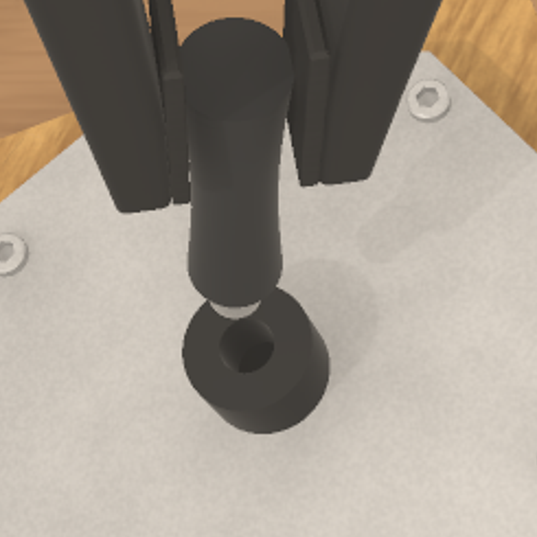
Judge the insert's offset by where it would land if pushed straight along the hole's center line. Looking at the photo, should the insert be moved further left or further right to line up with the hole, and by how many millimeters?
Further left, 2 mm

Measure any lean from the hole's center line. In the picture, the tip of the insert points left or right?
left

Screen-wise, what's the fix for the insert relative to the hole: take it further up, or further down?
Take it further down on the screen.

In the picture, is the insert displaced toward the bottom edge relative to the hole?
No
